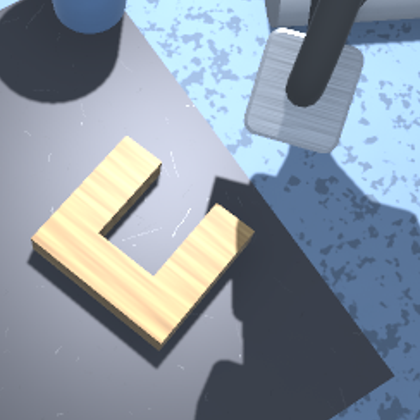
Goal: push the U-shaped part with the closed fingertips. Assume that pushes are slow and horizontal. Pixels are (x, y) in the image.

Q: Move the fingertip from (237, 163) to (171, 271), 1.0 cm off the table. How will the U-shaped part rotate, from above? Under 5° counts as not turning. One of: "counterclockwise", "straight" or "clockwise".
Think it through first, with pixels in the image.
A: In the image, it goes mostly down.
The center of mass is at (136, 247).
The push's line passes right of the center of mass.
Pushing down, right of the center of mass, turns it clockwise.
Answer: clockwise
